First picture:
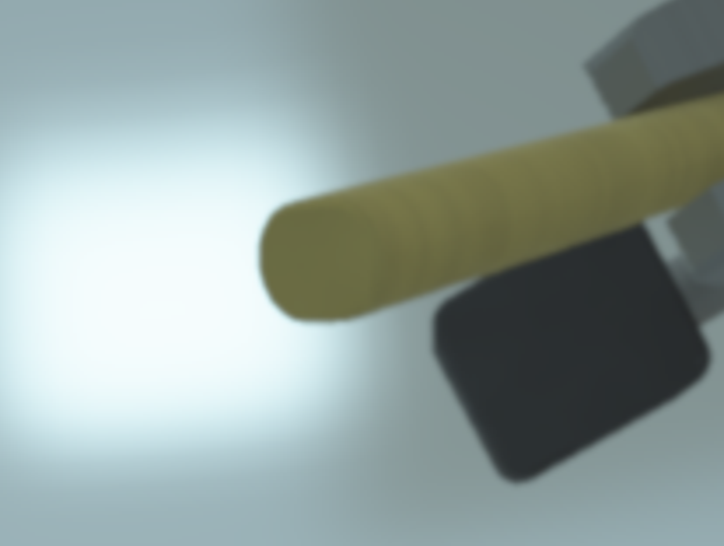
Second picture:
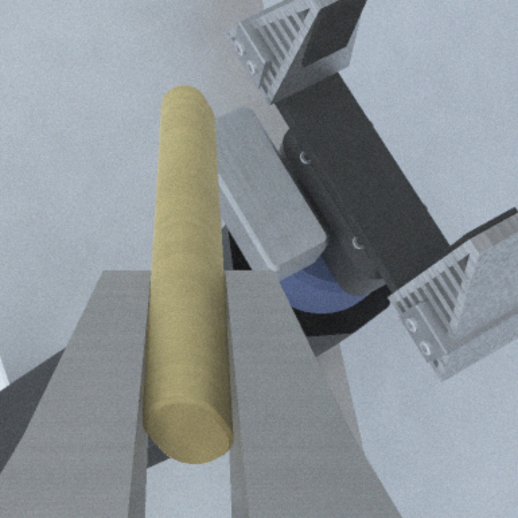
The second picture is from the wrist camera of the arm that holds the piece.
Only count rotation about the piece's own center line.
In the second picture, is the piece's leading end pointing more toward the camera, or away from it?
away
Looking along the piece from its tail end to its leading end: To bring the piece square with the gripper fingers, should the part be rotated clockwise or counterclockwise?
clockwise
